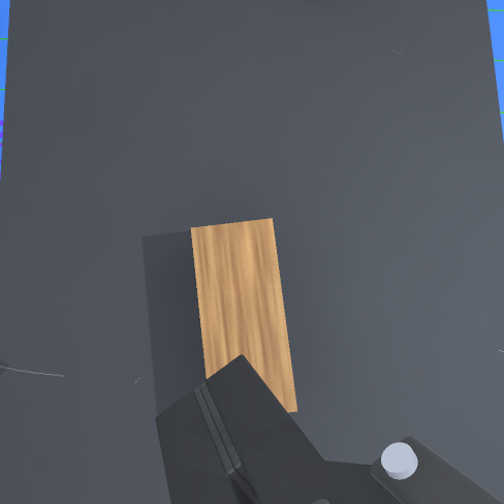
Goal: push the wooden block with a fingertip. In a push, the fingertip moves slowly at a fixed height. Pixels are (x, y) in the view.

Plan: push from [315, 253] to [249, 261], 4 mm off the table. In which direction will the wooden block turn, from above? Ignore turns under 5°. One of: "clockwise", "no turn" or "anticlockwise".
anticlockwise
